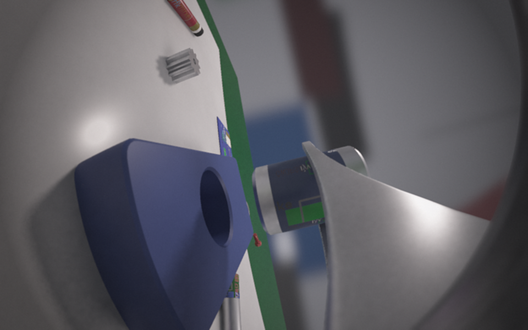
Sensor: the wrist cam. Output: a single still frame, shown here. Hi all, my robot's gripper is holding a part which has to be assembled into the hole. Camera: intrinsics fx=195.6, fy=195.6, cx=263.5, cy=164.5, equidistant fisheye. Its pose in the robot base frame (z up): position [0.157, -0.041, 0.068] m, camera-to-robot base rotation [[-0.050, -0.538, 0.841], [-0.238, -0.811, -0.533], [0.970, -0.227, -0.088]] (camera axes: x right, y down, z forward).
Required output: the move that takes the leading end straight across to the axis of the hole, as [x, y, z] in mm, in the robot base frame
[2.6, 0.1, 0.0]
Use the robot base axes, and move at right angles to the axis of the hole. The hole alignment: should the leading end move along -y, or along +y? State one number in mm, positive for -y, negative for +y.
0
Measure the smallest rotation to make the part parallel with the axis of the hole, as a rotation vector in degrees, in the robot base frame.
[0, 0, 0]
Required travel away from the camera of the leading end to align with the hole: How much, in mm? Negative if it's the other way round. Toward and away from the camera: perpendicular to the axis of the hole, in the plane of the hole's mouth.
2
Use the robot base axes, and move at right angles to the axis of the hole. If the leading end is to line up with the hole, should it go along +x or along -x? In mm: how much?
+x, 3 mm
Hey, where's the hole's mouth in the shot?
(219, 206)
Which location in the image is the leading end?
(260, 202)
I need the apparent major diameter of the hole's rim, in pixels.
77 px
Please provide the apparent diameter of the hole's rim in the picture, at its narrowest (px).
27 px
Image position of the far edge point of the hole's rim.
(230, 204)
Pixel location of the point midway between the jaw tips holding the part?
(311, 175)
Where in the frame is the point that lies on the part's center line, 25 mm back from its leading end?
(307, 191)
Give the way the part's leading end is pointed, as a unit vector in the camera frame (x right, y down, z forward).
[-0.97, 0.23, 0.08]
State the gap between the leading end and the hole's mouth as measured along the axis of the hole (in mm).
24 mm
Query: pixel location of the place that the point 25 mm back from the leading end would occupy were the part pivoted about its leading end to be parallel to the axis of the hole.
(307, 191)
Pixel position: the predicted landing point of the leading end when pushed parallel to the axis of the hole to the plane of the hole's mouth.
(218, 210)
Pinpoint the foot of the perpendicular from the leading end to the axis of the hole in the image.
(260, 198)
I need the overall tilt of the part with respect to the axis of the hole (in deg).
0 degrees
